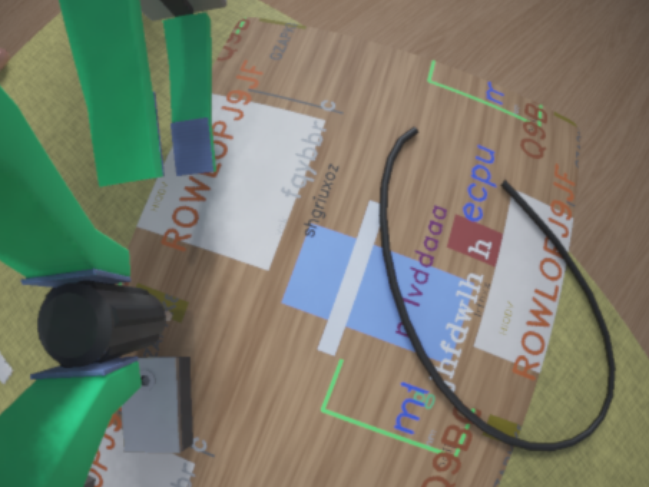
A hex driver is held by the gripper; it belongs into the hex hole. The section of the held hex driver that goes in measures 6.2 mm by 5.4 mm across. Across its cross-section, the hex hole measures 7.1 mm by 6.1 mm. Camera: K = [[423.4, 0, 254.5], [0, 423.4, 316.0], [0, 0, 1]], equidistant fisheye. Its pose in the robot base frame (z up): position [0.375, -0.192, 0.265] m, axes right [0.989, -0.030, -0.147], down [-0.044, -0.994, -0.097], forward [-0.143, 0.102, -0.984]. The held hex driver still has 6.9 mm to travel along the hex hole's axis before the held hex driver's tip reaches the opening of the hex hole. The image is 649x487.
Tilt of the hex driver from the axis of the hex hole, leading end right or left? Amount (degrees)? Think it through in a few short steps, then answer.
Leading end at (167, 316)
50 mm back along its center line: (144, 318)
If it were straight, that would be at (143, 304)
The difference has a component of 1.3 px right
At about 2.11 px/mm, that's 1.3 / 2.11 = 0.6 mm
Its back end leans asin(0.6 / 50) = 1° that way, so its leading end points left
So: 1 degree left
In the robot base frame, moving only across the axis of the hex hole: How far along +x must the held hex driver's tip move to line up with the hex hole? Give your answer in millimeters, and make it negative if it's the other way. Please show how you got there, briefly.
Move right ≈ -14.7 mm, along [0.99, -0.03, -0.13]
Move toward the bottom of the picture ≈ 37.1 mm, along [-0.03, -1.00, 0.00]
x: -14.7 × 0.99 + 37.1 × -0.03 = -15.7 mm
So: -15.7
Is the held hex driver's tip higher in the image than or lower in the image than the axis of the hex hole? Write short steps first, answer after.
Leading end at (167, 316), hex hole at (144, 380)
Gap along the axis ≈ 6.9 mm
Pushed straight in, it lands at (169, 317)
Its miss has a component of 63.7 px toward the top of the picture
Scale that way ≈ 1.72 px/mm
Offset = 63.7 / 1.72 = 37.0 mm
So: higher
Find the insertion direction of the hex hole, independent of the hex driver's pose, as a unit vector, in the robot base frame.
[-0.13, 0.00, -0.99]
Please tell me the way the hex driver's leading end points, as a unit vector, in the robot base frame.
[-0.14, 0.12, -0.98]
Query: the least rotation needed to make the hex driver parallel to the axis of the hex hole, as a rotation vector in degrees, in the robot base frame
[-7, 0, 1]
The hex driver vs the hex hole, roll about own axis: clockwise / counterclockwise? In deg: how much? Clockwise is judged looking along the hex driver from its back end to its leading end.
Can't tell exactly from this view: somewhere between 14 degrees clockwise and 19 degrees counterclockwise. I'd look again from closer, or from another side.
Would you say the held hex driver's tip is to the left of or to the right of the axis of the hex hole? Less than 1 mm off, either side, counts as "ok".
right
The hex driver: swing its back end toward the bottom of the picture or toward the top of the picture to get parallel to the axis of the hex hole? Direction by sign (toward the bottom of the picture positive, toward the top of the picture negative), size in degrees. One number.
-7
